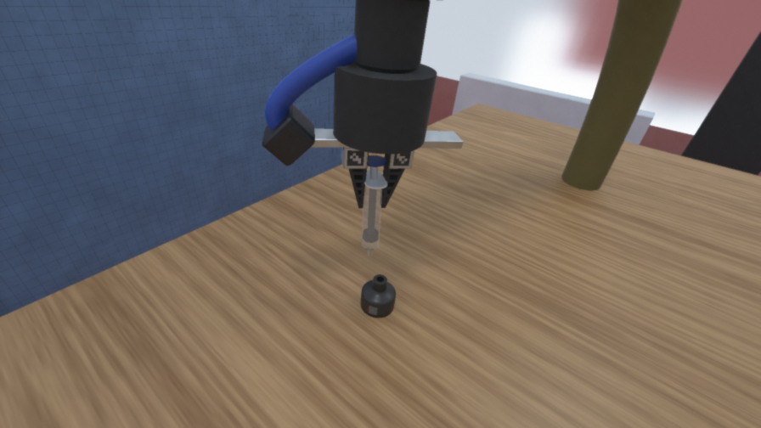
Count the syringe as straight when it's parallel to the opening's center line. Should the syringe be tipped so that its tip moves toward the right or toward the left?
Its tip should move toward the left.
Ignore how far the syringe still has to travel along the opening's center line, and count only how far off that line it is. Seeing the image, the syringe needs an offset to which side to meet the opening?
The right
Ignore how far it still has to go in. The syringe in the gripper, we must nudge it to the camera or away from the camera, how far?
To the camera, 21.4 mm.
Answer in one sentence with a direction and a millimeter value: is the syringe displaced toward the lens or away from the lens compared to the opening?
It is displaced 21.4 mm away from the lens.
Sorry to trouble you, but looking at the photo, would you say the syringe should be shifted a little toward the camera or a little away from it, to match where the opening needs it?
toward
